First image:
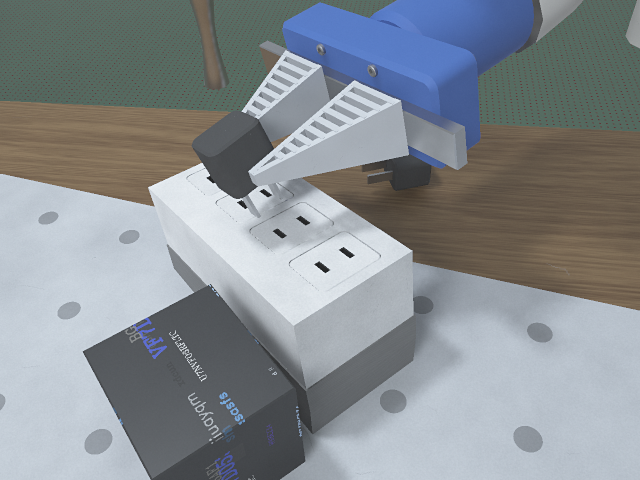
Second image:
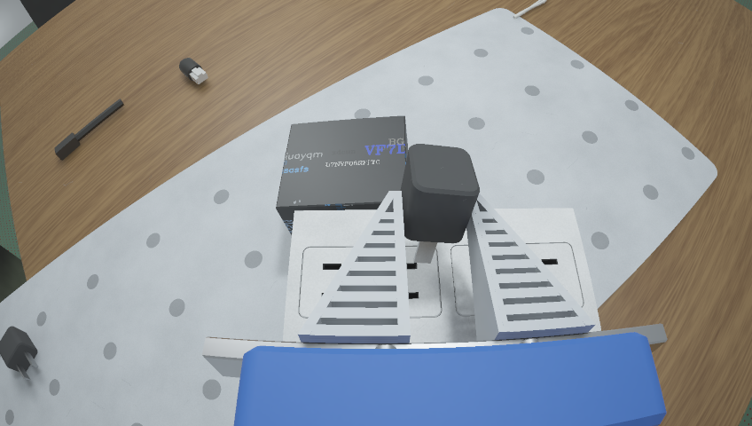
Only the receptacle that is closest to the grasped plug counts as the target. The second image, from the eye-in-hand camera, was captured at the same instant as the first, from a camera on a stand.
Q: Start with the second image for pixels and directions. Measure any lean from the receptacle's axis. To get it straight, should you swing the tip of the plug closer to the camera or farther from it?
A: farther
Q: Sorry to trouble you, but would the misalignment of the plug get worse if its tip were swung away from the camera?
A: No
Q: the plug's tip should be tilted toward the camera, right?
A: no
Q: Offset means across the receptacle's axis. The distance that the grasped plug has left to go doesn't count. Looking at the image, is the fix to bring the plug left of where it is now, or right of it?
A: The fix is to bring it left.
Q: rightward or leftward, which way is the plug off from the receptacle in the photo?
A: rightward
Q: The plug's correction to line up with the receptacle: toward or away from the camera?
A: Toward
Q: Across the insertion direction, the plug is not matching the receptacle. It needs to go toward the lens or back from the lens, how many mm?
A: Toward the lens, 8.0 mm.
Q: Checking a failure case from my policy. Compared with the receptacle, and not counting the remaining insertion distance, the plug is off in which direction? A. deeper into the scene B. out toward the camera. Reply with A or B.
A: A
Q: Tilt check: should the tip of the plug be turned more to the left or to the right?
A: right
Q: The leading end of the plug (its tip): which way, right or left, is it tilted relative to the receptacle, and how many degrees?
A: Left, 4.2°
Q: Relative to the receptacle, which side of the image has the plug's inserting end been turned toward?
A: Left
